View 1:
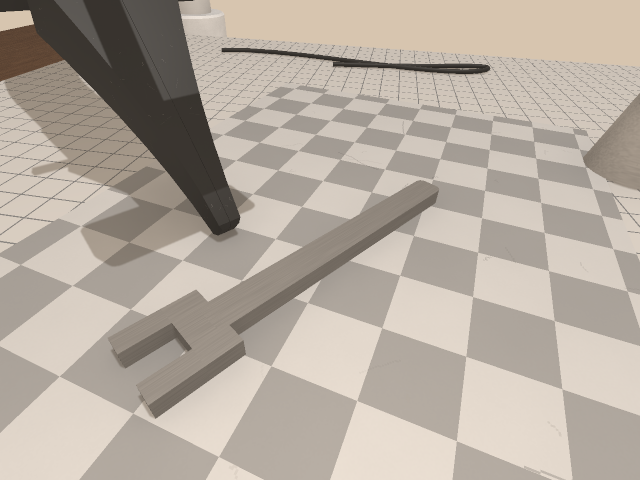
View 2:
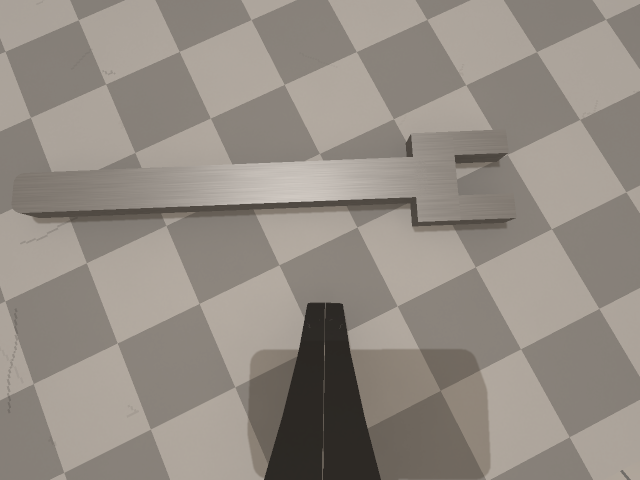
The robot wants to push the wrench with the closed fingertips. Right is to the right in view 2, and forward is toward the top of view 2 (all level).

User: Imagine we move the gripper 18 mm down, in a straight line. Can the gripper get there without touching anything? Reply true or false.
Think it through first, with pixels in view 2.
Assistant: Path of the gripper's tip: [325, 311] to [325, 308]
Height above the table: 4 mm to -14 mm
After 1 mm, a finger hits the table at [341, 328].
Answer: false

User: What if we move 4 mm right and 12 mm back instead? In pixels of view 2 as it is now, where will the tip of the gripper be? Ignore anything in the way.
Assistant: [338, 351]
